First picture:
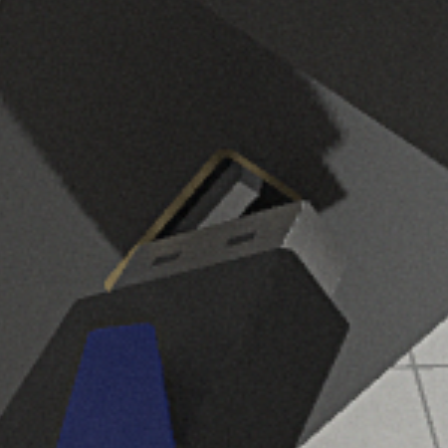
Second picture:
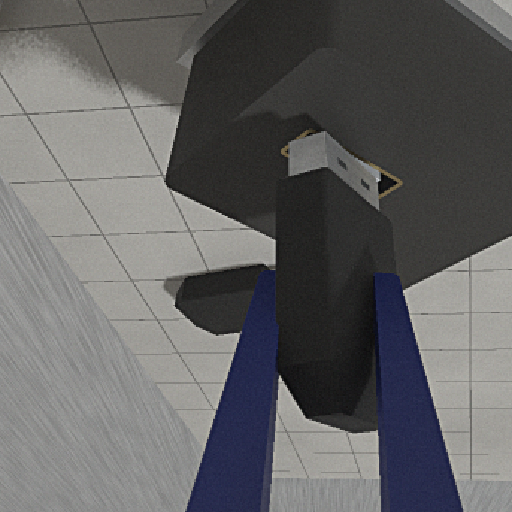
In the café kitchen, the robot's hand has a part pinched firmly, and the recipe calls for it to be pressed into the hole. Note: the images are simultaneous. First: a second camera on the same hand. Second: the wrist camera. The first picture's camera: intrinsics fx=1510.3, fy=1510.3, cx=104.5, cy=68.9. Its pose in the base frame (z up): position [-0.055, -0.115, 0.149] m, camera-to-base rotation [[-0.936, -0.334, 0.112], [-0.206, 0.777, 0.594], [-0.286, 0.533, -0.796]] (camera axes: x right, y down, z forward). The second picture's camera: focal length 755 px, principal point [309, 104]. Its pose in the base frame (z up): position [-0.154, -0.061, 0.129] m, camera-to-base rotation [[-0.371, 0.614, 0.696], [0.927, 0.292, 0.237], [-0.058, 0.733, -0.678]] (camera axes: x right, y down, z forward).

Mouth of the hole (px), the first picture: [199, 245]
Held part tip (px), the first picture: [240, 250]
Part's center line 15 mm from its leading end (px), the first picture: [173, 370]
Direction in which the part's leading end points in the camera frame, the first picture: [0.44, -0.59, 0.68]
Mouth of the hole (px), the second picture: [342, 167]
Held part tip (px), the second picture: [334, 160]
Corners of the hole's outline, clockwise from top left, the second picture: [284, 151], [311, 131], [398, 182], [371, 199]
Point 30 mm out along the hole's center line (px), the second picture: [337, 319]
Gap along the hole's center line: 2 mm
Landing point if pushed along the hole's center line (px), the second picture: [335, 151]
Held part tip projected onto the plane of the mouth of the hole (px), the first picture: [245, 235]
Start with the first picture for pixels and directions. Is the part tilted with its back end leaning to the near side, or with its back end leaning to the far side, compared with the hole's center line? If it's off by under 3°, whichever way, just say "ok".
Far side
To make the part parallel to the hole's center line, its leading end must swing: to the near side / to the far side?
Far side
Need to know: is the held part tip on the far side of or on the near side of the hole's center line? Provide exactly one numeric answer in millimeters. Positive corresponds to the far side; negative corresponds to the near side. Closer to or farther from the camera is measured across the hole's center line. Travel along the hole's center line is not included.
-3
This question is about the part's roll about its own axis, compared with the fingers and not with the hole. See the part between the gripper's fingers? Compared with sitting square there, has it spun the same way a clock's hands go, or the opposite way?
It has spun the opposite way to a clock's hands, by 28°.
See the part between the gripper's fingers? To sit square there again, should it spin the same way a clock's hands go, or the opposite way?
It should spin the same way as a clock's hands, by 28°.
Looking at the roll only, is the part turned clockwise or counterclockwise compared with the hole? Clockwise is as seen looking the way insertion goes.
Clockwise
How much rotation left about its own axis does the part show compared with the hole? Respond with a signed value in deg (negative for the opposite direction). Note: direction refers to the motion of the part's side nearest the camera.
-22
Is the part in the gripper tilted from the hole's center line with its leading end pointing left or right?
Right
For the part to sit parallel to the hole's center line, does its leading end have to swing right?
No
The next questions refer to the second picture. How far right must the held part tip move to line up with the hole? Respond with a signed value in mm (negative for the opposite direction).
1
